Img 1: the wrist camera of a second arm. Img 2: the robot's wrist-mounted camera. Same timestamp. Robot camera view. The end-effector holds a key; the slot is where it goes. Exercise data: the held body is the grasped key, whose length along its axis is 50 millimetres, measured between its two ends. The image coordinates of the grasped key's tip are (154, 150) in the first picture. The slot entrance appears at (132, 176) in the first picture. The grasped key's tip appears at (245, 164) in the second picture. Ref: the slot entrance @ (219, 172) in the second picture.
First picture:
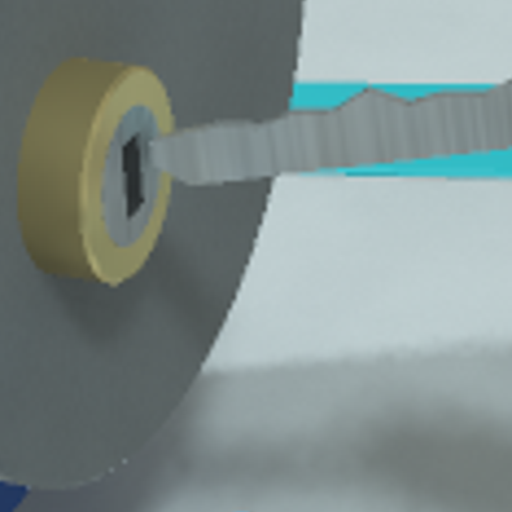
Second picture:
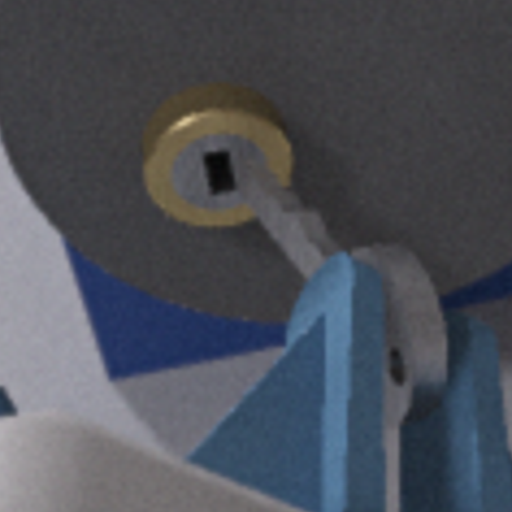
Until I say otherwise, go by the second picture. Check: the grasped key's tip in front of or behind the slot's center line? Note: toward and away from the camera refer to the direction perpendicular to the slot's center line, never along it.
in front
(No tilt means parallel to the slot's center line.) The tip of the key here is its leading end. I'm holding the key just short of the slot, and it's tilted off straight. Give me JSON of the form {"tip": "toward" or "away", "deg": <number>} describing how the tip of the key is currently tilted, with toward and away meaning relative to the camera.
{"tip": "away", "deg": 8.4}
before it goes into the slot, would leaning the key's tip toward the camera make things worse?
no
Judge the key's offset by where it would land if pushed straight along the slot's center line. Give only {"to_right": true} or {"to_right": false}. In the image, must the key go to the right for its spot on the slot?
{"to_right": false}
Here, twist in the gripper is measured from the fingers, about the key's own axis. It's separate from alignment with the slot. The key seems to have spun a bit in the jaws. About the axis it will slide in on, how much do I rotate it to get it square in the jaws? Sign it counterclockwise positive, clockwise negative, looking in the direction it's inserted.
-30.1°
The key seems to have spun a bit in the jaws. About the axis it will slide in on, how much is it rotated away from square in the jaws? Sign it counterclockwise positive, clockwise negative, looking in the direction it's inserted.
30.1°
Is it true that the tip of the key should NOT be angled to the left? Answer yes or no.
yes
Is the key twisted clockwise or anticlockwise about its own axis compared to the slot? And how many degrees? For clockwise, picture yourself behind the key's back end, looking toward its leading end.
14.7 degrees clockwise
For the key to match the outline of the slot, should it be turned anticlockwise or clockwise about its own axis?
anticlockwise
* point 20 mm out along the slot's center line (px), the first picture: (352, 209)
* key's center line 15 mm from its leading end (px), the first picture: (324, 130)
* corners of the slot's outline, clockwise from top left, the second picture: (201, 153), (228, 148), (237, 190), (211, 195)
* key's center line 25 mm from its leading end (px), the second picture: (325, 260)
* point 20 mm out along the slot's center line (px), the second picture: (239, 279)
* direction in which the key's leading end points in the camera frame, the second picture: [-0.39, -0.39, 0.83]
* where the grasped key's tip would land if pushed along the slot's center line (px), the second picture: (244, 161)
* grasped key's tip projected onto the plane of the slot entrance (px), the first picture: (147, 149)
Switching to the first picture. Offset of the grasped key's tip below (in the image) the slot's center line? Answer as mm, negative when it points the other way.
-2.4
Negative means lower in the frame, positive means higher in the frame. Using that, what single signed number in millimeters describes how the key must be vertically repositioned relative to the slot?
-2.4 mm
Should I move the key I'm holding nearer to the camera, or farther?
I should move it nearer.
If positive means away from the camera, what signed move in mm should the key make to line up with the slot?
-2.5 mm
